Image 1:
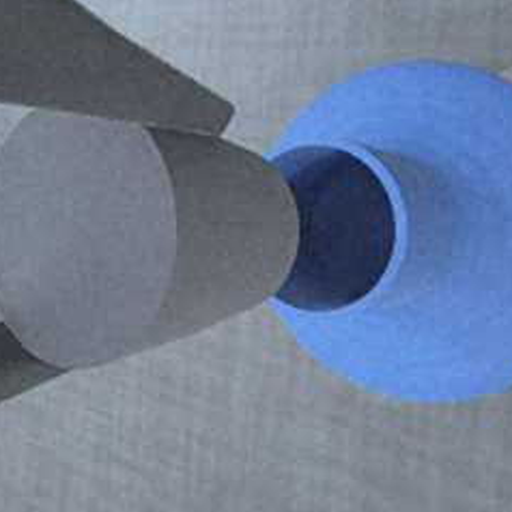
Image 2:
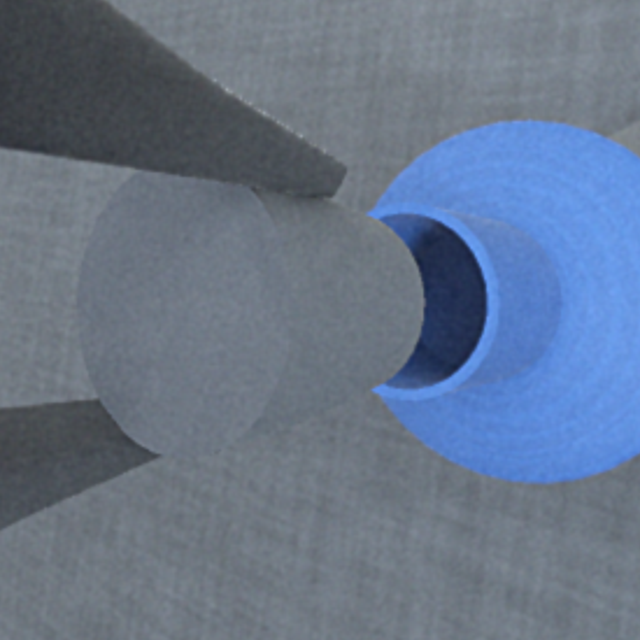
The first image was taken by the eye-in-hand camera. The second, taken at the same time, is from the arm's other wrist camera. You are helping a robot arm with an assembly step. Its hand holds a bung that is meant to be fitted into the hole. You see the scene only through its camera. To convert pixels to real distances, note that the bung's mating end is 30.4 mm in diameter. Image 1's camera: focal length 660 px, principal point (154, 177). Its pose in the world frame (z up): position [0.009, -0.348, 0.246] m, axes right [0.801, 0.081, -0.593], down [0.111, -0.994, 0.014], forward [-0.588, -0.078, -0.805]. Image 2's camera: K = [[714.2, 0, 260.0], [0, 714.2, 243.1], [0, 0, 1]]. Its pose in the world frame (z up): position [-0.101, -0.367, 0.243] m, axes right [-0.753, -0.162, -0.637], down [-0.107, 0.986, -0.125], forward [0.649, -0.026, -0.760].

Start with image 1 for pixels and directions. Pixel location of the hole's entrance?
(311, 227)

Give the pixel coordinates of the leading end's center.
(222, 228)

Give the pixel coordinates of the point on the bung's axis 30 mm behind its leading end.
(91, 228)

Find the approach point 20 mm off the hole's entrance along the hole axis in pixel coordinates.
(258, 227)

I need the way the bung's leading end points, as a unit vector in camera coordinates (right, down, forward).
[0.62, 0.06, 0.79]

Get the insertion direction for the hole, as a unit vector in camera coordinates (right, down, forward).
[0.62, 0.06, 0.79]

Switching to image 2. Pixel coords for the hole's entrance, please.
(401, 300)

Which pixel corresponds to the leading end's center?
(340, 301)

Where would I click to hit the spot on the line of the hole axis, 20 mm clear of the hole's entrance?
(341, 301)

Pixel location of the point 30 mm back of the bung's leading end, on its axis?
(198, 304)

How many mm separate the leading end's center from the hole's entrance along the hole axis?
25.7 mm

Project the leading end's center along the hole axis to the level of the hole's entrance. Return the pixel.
(418, 300)

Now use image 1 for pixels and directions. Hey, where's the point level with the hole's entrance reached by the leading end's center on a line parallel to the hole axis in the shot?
(295, 228)

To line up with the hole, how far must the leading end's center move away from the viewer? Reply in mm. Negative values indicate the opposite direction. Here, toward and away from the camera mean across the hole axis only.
-3.3
